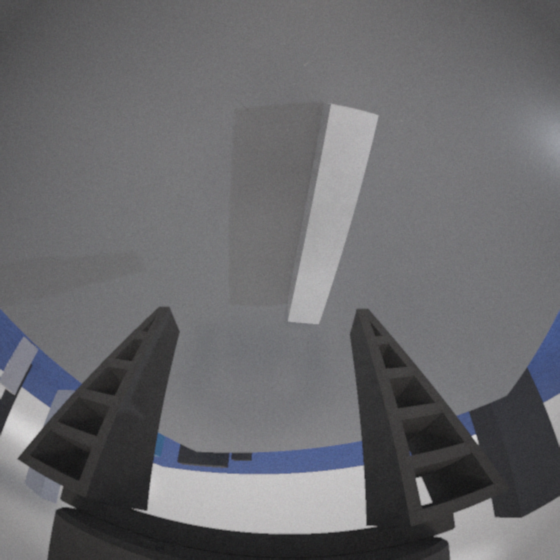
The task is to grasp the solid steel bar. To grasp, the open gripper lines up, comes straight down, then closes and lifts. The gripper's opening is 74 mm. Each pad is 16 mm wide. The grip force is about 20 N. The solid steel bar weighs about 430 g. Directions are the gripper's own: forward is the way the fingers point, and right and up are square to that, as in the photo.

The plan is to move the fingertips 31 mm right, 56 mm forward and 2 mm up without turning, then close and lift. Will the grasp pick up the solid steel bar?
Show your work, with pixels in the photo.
Open fingertips: [257, 243] and [386, 245]
Their height above the table: 9 mm
Way in: clear.
The fingers overlap it by 13 mm from their tips.
Width at the pads: 22 mm
Once gripped, the pads press on it about 5° from head-on.
Weight: about 430 g
Center of mass: [323, 228], 11 mm horizontally from the middle of where it's gripped
The pads can hold that.
Answer: Yes
